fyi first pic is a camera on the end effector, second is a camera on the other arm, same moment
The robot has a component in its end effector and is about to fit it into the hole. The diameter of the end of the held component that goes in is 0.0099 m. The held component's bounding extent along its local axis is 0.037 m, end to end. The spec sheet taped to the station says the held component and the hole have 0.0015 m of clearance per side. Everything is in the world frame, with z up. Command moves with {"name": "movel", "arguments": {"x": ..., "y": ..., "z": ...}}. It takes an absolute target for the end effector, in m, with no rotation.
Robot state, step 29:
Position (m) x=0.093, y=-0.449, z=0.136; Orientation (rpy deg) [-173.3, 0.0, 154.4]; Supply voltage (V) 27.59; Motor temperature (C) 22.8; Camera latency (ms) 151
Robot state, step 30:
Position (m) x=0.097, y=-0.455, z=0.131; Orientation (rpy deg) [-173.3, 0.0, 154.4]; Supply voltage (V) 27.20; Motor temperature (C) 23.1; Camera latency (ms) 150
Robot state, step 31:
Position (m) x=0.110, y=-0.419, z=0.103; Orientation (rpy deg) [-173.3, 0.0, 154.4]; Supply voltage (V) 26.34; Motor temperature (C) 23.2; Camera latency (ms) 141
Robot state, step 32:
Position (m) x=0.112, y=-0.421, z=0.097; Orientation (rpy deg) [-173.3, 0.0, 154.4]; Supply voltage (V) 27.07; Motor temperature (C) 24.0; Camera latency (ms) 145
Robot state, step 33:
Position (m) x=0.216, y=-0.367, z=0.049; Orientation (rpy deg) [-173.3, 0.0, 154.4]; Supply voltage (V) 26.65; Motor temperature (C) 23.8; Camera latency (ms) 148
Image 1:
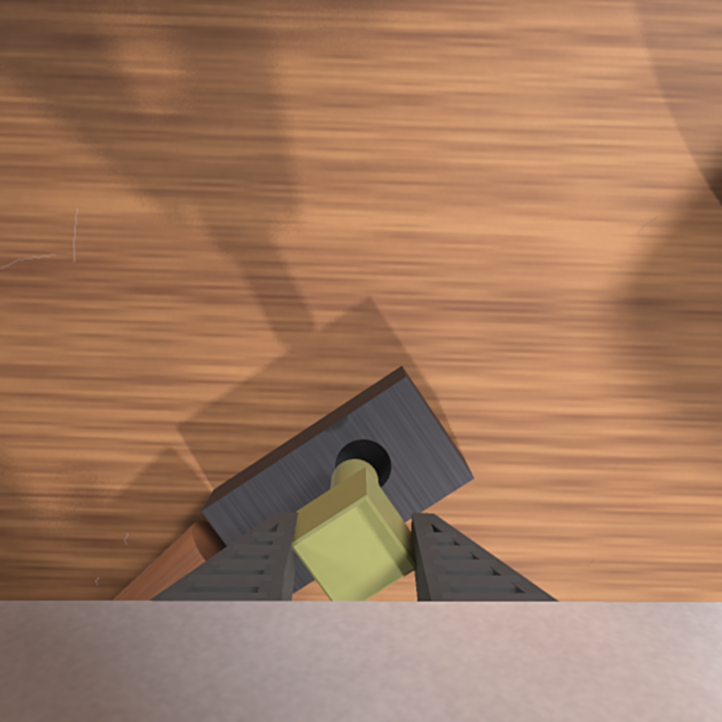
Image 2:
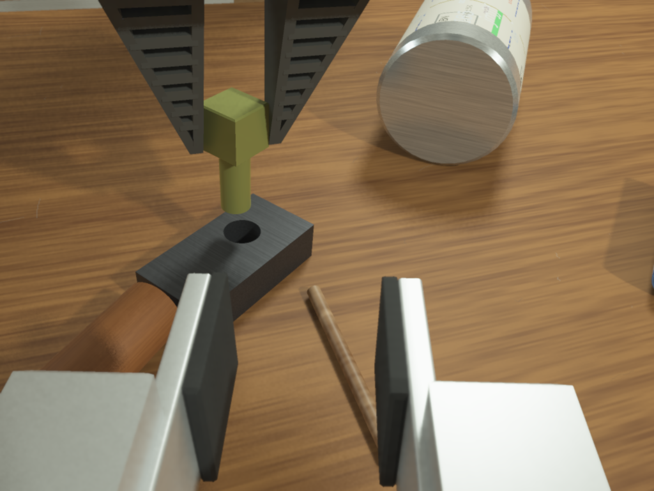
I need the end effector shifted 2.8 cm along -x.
{"name": "movel", "arguments": {"x": 0.188, "y": -0.367, "z": 0.049}}
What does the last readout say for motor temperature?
23.8 C
